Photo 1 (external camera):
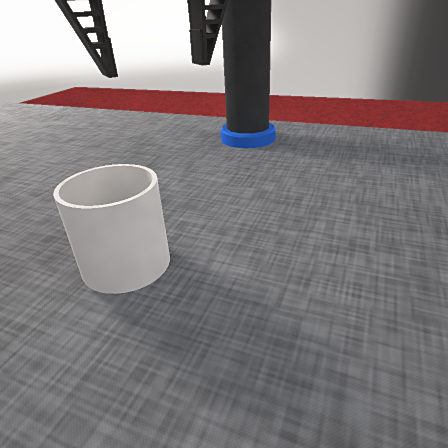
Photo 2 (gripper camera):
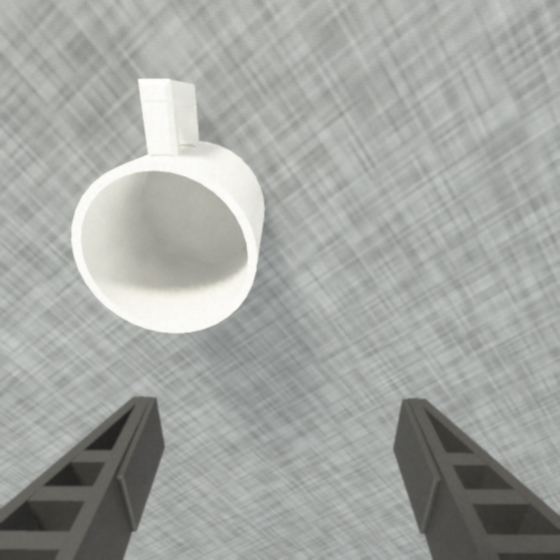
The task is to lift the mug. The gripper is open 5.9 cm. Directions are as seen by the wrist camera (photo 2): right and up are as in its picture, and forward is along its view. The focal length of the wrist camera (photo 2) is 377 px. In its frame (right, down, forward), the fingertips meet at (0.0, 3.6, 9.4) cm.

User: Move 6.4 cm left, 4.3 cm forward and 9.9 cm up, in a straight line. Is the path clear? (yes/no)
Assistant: yes
